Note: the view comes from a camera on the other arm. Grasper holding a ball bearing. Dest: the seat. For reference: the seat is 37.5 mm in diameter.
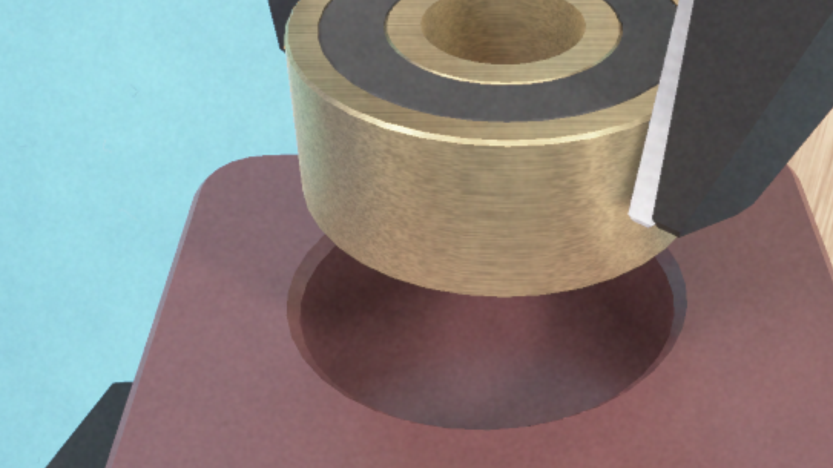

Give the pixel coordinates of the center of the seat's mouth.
(486,289)

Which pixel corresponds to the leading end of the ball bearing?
(500,169)

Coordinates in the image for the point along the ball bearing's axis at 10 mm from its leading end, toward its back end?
(502,73)

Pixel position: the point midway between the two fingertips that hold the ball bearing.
(496,131)

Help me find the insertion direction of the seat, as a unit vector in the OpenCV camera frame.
[0.02, 0.74, 0.67]

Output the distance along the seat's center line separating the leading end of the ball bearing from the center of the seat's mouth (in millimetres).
12.8 mm

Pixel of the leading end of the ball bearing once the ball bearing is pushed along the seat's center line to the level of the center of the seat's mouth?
(502,278)

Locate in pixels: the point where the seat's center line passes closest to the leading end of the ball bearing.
(482,180)

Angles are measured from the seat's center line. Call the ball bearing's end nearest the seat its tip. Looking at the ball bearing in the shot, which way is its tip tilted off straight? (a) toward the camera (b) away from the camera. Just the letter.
b

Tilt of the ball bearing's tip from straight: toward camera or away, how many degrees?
Away, 2°

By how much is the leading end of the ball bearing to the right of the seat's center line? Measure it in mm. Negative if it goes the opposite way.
1.7

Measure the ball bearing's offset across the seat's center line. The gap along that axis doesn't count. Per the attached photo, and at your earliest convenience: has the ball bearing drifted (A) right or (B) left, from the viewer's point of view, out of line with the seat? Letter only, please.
A

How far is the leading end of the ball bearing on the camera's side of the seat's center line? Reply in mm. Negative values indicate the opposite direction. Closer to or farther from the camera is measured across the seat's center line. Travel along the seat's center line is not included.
-1.7

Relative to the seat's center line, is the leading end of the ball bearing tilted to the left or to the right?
left

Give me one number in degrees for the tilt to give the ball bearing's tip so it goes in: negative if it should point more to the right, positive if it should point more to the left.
-2°

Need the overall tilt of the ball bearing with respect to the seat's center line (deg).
2 degrees
